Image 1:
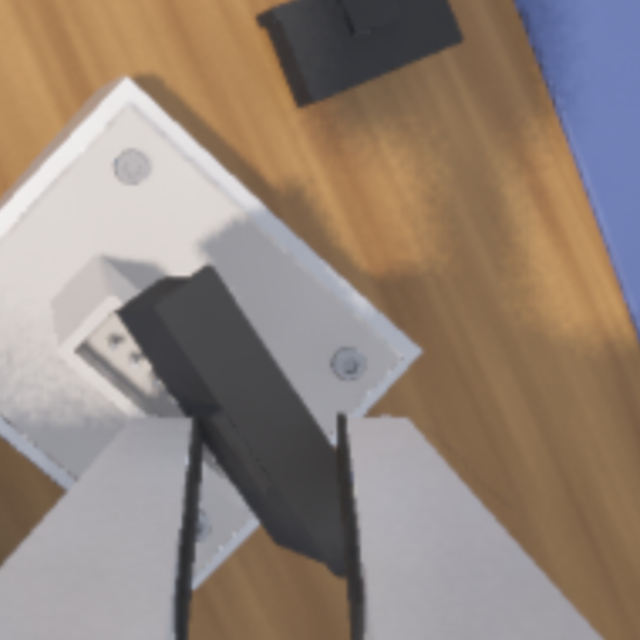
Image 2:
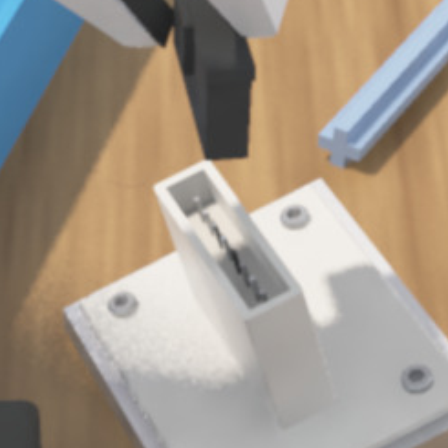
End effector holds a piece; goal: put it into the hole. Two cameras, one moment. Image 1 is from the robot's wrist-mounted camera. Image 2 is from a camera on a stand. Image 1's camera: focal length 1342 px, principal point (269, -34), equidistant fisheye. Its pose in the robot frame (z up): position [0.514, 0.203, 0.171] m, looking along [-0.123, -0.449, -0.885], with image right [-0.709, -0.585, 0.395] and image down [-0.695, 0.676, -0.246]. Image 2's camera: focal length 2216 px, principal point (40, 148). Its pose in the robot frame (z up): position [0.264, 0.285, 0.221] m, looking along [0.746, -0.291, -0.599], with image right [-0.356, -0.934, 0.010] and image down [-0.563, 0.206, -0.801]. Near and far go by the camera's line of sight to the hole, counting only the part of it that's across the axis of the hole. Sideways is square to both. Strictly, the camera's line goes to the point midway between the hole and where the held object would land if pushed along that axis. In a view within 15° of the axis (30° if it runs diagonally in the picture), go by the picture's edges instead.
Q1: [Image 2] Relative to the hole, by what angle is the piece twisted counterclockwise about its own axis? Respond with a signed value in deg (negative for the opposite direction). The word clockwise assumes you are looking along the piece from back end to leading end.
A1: -15
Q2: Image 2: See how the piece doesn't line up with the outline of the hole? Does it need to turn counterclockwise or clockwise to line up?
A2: counterclockwise
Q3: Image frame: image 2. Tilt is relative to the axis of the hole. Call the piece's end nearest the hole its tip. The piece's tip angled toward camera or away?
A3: toward
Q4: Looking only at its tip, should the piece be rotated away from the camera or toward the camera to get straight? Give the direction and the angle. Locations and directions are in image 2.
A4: Away from the camera, 4°
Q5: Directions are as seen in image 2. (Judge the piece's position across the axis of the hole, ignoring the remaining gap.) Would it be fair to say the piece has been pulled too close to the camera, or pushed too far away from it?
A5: pushed
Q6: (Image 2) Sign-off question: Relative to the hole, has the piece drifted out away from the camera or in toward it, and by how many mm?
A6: Out away from the camera, 5.1 mm
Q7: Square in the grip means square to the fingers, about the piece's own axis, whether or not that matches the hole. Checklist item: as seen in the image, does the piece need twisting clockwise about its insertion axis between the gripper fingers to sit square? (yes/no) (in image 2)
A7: Yes
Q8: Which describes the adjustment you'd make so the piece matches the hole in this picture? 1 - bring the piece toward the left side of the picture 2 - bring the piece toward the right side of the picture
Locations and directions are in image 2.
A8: 1
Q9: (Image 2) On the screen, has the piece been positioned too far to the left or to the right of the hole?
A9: It has been positioned too far to the right.
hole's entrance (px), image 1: (187, 413)
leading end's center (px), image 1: (217, 413)
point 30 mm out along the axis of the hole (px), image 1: (235, 516)
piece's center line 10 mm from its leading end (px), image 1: (257, 422)
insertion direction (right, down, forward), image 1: [-0.19, 0.02, 0.98]
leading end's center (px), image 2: (208, 99)
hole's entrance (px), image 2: (225, 236)
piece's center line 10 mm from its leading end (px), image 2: (211, 34)
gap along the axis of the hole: 19.9 mm
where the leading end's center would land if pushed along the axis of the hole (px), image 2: (242, 203)
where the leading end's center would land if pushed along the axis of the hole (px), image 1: (188, 358)
